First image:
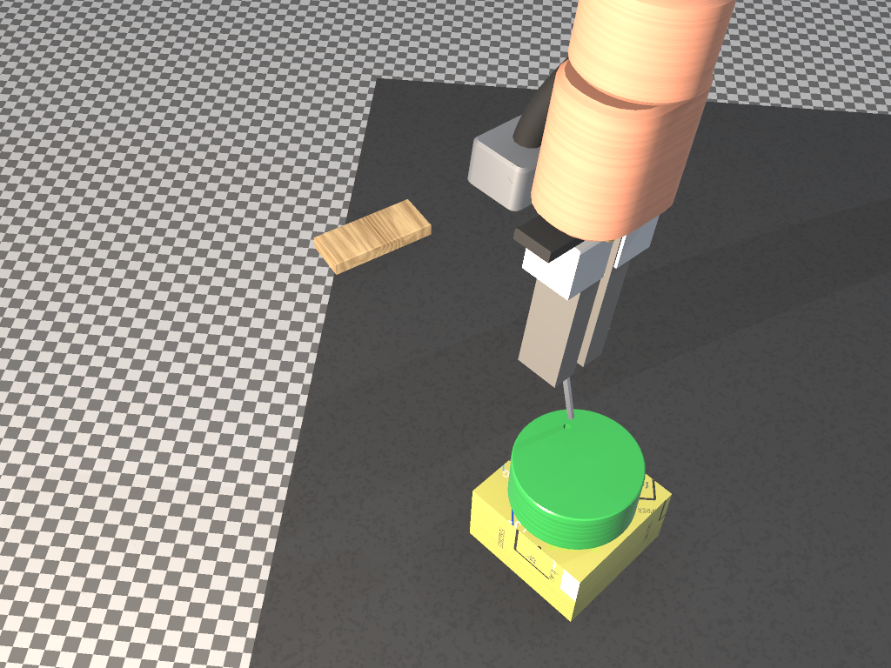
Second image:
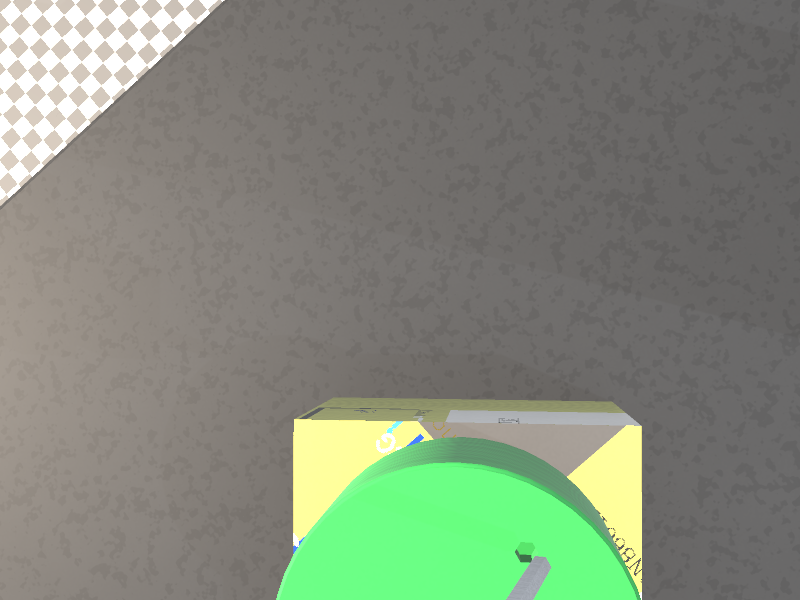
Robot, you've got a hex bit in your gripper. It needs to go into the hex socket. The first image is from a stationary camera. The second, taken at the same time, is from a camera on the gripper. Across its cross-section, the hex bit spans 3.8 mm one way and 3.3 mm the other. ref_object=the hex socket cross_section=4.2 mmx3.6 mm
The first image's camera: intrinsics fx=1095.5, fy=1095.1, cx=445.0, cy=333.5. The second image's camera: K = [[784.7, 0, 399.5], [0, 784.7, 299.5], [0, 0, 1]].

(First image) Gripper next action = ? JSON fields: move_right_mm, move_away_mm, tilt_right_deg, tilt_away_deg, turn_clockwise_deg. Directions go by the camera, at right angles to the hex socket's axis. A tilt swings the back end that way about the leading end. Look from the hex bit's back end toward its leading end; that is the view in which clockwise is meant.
{"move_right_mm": -1.2, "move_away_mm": -1.7, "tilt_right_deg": 8, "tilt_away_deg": 11, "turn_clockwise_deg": 0}

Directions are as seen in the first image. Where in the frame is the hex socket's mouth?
x=566, y=426

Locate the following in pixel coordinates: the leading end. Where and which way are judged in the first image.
x=571, y=416

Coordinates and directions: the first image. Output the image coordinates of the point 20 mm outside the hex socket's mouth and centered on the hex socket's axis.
x=570, y=403

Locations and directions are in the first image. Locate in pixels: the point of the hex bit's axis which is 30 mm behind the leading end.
x=567, y=389

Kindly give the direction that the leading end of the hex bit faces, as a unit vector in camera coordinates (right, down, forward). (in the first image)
[0.15, 0.53, 0.84]

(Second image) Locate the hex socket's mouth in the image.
x=526, y=552

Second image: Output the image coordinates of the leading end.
x=540, y=565

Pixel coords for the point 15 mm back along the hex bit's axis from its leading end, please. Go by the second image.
x=523, y=594

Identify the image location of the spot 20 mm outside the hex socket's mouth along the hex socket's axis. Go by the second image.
x=531, y=592

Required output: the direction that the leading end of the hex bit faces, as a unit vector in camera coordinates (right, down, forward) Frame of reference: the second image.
[0.35, 0.03, 0.94]

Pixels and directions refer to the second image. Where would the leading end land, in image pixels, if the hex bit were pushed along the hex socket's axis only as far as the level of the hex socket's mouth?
x=538, y=553

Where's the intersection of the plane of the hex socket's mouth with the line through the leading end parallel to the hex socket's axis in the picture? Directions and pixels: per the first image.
x=569, y=424

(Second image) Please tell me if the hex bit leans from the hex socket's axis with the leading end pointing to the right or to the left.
Right

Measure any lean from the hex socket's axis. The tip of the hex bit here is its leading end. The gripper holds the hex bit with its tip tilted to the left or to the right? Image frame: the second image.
The tip is tilted to the right.
